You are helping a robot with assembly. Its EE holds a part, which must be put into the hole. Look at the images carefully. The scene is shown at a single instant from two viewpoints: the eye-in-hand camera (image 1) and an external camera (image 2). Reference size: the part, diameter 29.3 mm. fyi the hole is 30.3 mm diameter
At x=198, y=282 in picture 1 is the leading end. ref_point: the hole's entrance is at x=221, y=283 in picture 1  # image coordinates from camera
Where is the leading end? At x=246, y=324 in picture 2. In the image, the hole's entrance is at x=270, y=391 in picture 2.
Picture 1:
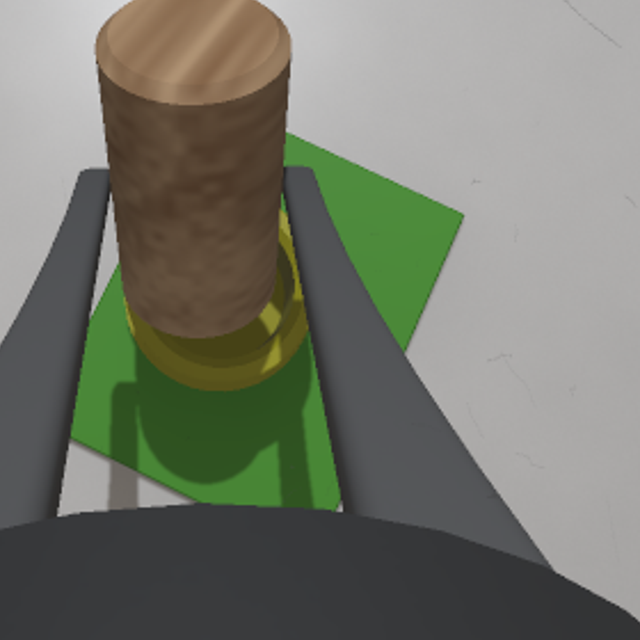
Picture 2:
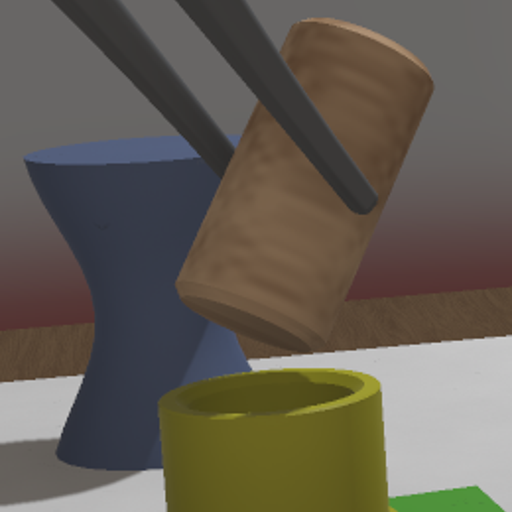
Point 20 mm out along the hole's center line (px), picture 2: x=262, y=283
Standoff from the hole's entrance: 12 mm
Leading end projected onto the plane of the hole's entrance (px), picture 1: x=198, y=288
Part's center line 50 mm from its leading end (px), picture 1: x=193, y=72
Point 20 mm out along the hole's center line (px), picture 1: x=224, y=272
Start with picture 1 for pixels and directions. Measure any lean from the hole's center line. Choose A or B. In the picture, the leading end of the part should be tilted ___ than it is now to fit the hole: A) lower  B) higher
B
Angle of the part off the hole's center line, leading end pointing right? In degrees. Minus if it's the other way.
1
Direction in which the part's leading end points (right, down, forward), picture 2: [-0.33, 0.90, -0.29]
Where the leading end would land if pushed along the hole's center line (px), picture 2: x=250, y=389
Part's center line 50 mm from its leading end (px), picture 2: x=351, y=85
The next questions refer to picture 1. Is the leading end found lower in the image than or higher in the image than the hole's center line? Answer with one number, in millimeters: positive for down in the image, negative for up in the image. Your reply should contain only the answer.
1
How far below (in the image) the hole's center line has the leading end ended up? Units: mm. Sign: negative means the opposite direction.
1
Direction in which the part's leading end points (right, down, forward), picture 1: [0.01, 0.70, 0.71]
